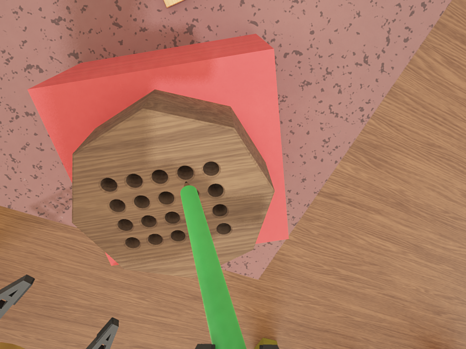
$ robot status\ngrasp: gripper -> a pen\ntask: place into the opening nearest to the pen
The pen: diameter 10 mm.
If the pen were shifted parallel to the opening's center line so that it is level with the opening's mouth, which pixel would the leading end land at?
[186, 180]

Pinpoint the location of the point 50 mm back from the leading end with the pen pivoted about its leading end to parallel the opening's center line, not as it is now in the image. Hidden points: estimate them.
[178, 235]

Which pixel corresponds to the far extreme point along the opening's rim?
[184, 180]

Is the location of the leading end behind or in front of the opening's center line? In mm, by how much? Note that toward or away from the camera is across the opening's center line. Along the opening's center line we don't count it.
behind, 5.0 mm

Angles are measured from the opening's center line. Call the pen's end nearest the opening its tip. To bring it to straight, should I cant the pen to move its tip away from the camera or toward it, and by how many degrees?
Tip toward the camera, 6°

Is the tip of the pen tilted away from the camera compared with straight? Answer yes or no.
yes

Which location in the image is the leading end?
[186, 182]

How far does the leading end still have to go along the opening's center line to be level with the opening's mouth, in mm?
1.9 mm

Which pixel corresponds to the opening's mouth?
[185, 173]

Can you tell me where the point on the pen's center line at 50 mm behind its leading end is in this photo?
[197, 227]

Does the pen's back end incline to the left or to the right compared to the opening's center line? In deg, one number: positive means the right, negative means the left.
10

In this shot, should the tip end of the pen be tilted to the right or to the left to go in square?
It should be tilted to the right.
